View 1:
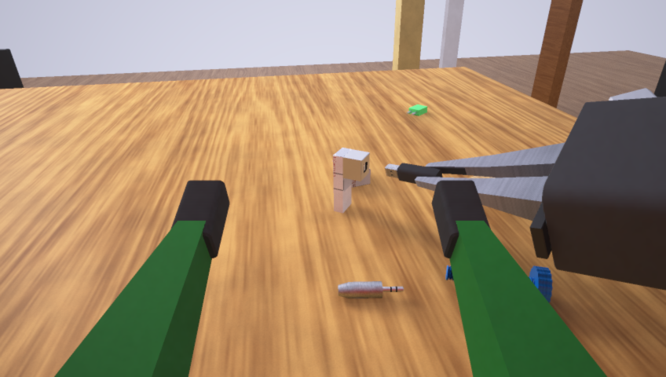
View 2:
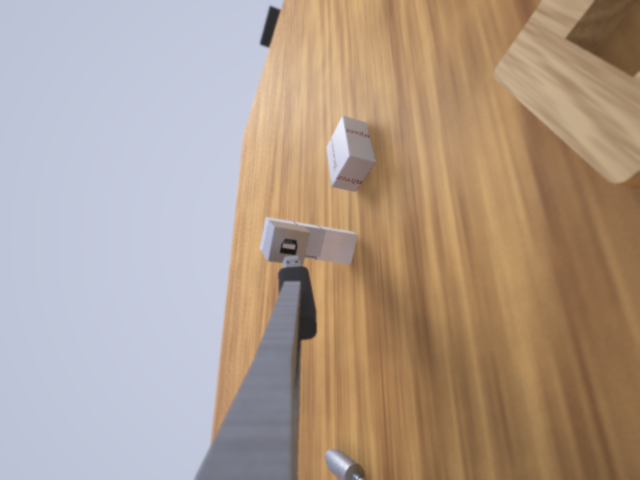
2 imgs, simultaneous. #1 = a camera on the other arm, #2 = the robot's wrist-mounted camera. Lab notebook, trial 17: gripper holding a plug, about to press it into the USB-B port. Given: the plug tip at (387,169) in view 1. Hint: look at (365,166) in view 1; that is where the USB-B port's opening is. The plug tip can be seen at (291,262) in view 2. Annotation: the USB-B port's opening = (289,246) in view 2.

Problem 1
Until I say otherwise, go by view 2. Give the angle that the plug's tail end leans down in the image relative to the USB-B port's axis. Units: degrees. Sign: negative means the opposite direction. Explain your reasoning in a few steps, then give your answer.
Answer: Tip at (291,262)
30 mm back along its center line: (296,303)
If it were straight, that would be at (310,287)
The difference has a component of 15.2 px down in the image
At about 2.54 px/mm, that's 15.2 / 2.54 = 6.0 mm
Its tail end leans asin(6.0 / 30) = 12° that way, so its tip points up in the image
So: +12
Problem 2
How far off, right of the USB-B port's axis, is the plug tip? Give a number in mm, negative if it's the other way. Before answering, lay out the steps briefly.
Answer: Tip at (291,262), USB-B port at (289,246)
Gap along the axis ≈ 19.8 mm
Pushed straight in, it lands at (282,250)
Its miss has a component of 6.7 px left
Scale that way ≈ 1.98 px/mm
Offset = 6.7 / 1.98 = 3.4 mm
So: -3.4
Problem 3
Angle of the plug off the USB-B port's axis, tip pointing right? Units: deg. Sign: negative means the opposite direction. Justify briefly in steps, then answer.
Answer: Tip at (291,262)
30 mm back along its center line: (296,303)
If it were straight, that would be at (310,287)
The difference has a component of 13.7 px left
At about 2.67 px/mm, that's 13.7 / 2.67 = 5.1 mm
Its tail end leans asin(5.1 / 30) = 10° that way, so its tip points right
So: +10
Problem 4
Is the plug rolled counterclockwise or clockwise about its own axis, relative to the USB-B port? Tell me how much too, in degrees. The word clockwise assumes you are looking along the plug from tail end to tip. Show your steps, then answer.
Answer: Across its tip, its midline runs from (282,263) to (300,262)
Matched to the USB-B port, that would run from (283,261) to (300,264)
So it's rolled about 16° counterclockwise
So: 16° counterclockwise
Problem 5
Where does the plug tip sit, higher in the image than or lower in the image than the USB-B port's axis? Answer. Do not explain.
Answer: Lower
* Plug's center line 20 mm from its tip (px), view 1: (410,173)
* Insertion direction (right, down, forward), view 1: [-0.90, -0.19, 0.40]
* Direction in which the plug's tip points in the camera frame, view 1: [-0.76, -0.18, 0.63]
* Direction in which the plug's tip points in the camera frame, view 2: [-0.15, -0.44, 0.89]
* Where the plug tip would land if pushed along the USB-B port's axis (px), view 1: (364,164)
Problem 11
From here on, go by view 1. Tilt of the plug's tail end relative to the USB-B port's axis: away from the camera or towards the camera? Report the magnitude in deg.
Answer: 15° towards
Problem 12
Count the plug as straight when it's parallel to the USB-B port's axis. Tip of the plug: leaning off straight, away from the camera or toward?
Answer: Away
